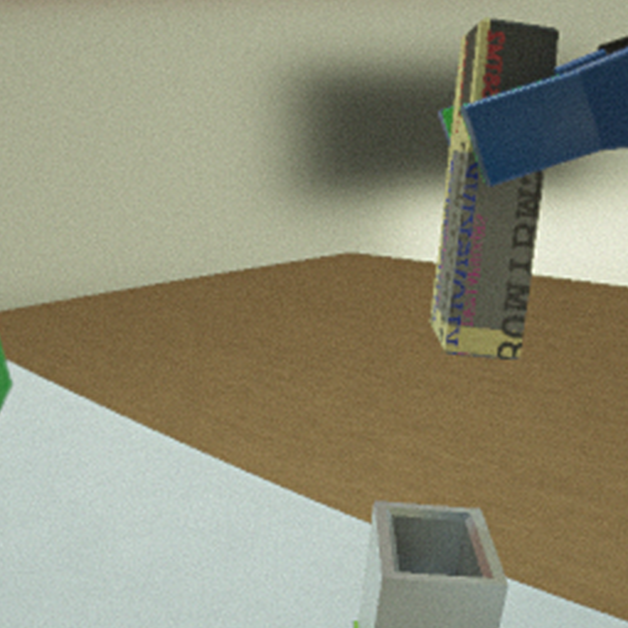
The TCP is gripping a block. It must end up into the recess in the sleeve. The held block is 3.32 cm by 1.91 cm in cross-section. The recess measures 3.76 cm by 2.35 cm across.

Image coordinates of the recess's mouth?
(436, 540)

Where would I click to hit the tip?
(471, 342)

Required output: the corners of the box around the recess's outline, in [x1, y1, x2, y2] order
[392, 509, 485, 574]

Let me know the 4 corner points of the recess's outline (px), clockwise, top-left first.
(392, 509), (466, 515), (485, 574), (401, 568)

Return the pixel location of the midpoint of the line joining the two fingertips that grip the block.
(461, 144)

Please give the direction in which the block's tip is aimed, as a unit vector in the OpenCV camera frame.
[-0.10, 0.97, 0.20]

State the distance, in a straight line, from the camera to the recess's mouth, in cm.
24.5 cm

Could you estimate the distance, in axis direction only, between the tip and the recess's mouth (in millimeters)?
61 mm

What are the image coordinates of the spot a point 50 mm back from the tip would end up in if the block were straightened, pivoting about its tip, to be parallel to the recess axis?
(497, 154)

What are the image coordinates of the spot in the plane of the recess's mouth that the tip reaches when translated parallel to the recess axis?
(438, 547)

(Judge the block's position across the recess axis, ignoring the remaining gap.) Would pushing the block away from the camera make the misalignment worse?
No

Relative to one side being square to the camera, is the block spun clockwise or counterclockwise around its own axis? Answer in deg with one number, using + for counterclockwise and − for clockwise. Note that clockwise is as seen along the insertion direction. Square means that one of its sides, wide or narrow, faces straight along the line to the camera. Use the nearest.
11

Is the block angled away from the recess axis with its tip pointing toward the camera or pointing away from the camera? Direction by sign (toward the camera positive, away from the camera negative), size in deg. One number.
0

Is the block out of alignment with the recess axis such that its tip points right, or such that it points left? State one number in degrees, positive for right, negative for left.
1
